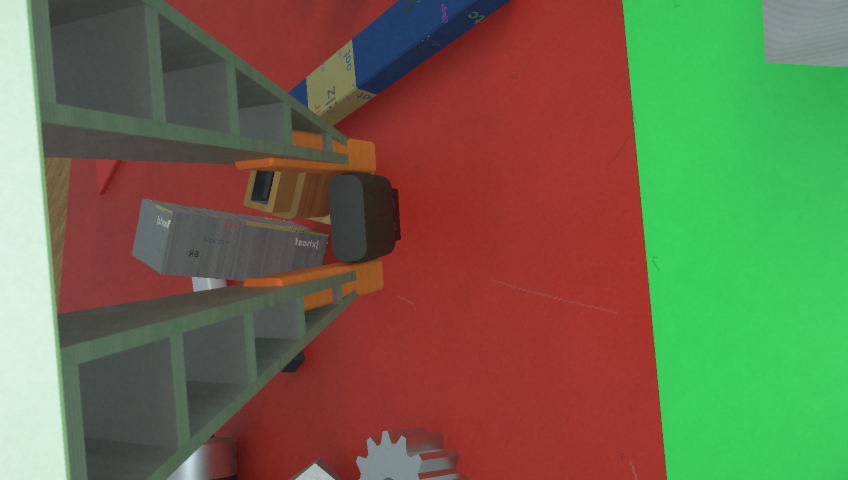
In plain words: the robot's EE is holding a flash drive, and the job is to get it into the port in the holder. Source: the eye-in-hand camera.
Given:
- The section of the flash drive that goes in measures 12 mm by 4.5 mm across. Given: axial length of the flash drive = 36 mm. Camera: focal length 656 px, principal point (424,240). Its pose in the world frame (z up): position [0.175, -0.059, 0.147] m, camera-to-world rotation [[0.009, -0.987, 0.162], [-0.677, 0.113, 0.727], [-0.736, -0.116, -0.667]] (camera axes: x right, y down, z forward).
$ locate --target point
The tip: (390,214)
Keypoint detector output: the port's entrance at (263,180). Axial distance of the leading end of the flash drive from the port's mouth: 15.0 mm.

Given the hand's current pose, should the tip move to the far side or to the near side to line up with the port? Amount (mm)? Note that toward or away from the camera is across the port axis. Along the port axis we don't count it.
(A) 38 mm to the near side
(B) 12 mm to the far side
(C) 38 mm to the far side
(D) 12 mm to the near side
C
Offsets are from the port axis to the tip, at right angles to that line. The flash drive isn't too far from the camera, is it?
No, it isn't.
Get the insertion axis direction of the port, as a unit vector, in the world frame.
[0.21, 0.60, -0.77]
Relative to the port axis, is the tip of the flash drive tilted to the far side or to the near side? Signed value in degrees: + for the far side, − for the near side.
0
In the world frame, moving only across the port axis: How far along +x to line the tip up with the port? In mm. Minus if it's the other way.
+10
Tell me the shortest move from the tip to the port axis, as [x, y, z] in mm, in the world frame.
[9.7, 28.3, 24.6]
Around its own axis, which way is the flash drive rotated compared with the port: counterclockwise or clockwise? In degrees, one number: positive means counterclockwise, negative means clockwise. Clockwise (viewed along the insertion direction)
+18
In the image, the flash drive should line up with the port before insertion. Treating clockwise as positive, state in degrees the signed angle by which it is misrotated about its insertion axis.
-18°
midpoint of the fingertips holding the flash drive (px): (363,217)
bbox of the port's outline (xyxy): [250, 155, 277, 205]
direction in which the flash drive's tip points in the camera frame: [0.17, -0.05, 0.98]
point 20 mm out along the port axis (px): (229,177)
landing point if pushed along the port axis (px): (402,213)
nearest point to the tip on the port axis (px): (238,178)
